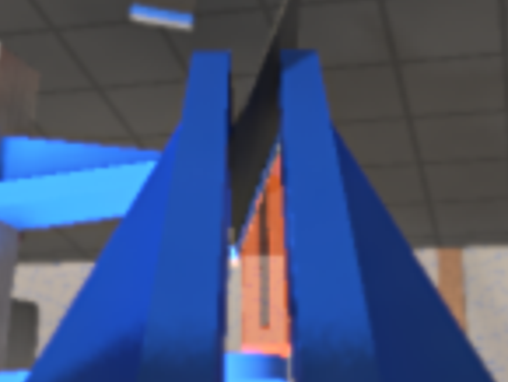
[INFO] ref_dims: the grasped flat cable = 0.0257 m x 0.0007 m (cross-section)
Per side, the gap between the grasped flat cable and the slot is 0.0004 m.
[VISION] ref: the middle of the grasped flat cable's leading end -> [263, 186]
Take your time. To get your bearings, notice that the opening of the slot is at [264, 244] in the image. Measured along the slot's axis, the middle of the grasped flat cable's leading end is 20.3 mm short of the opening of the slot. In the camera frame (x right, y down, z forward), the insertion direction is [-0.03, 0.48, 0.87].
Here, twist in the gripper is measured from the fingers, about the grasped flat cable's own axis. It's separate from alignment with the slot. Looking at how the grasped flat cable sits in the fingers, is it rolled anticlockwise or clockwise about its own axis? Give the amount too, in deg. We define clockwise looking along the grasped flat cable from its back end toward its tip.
clockwise, 20°
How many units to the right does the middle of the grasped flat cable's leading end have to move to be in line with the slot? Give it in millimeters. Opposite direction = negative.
0.3
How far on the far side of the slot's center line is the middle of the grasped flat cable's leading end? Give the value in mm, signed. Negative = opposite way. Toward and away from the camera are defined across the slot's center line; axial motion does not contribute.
3.4
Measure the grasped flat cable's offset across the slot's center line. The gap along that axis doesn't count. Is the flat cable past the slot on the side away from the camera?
Yes
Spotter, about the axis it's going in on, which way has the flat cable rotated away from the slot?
Clockwise
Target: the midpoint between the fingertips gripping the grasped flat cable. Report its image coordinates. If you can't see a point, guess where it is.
[255, 84]
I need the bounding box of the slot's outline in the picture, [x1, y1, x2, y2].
[258, 171, 270, 324]
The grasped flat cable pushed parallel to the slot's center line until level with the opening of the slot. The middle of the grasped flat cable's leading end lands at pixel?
[263, 225]
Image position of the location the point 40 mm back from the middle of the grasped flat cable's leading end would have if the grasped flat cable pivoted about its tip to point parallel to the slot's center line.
[265, 69]
